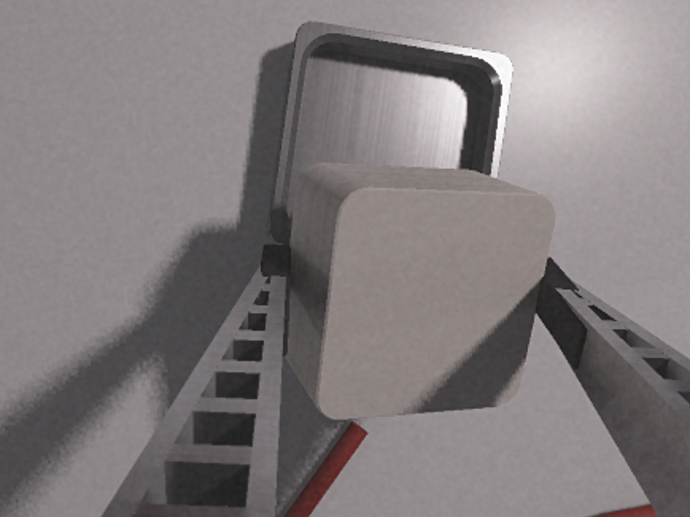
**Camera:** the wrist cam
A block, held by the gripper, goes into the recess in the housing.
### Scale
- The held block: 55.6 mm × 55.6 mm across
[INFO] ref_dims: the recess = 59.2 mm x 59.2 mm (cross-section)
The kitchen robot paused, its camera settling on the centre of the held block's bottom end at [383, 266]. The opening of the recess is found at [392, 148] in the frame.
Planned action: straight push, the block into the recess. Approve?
No. Tilt the block's tail end 12° to the left and 16° toward the top of the picture, pivoting on its leading end. Roll it 5° clockwise, as seen from its tail end. Move the block 7.3 mm to the right and 34.8 mm toward the top of the picture. Then slide it straight in.
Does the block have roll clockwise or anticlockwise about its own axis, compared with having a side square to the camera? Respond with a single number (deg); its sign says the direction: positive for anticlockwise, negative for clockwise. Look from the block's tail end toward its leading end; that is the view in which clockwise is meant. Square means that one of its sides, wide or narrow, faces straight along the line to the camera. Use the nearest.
34
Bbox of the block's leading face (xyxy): [277, 160, 488, 363]
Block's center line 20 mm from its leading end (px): [417, 292]
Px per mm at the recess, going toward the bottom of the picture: 3.3
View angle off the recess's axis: 15°
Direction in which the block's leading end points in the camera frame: [-0.29, -0.29, 0.91]
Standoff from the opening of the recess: 20.3 mm
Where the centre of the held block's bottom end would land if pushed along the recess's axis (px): [368, 262]
